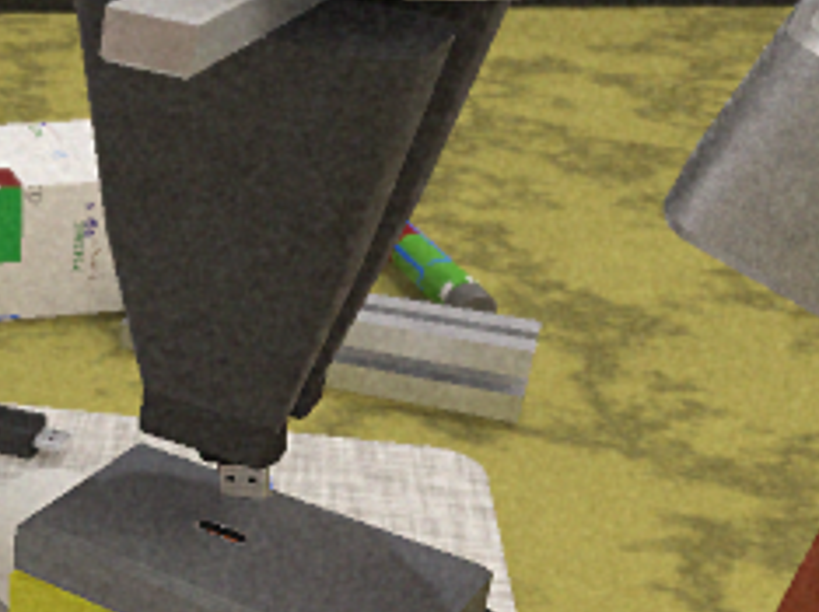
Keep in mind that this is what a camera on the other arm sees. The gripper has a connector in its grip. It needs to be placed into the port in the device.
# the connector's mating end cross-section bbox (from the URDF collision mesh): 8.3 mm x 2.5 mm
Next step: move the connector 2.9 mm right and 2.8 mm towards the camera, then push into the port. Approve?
Not yet. That move goes the wrong way. Tilt the connector's rear end 9° right and 3° towards the camera, pivoting on its tip. Twist it 13° clockwise, as seen from its rear end. Move the connector 2.9 mm left and 2.8 mm towards the camera. Then push it straight in.
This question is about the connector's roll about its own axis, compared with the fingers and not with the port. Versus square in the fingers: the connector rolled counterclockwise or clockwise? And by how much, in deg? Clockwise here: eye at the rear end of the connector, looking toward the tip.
Unclear from this view: probably between 13° clockwise and 17° counterclockwise. A closer look or another angle would help.
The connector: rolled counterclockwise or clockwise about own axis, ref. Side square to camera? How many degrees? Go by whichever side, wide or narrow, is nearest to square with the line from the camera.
Hard to tell from this view: somewhere between 26° clockwise and 4° counterclockwise. A closer look or another angle would help.
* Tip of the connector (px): (244, 494)
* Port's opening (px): (221, 531)
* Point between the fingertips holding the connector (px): (231, 414)
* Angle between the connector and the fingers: 13°
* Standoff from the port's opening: 5.6 mm
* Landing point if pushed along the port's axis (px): (241, 524)
